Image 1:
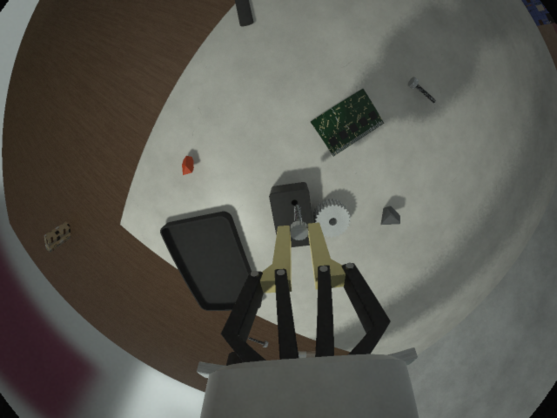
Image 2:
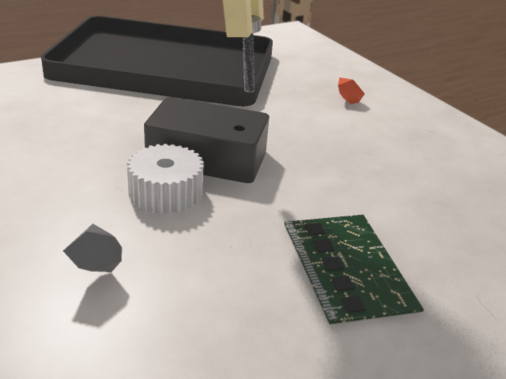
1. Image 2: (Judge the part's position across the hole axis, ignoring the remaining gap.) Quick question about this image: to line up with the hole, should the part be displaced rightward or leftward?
It should be displaced leftward.

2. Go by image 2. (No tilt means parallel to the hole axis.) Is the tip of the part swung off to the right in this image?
Yes.

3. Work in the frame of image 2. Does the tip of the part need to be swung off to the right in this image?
No.

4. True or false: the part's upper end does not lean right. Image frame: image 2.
true

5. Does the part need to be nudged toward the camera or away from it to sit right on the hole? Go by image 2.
Away from it

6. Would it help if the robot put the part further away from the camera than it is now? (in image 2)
Yes

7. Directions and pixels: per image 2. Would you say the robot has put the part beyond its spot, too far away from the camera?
No
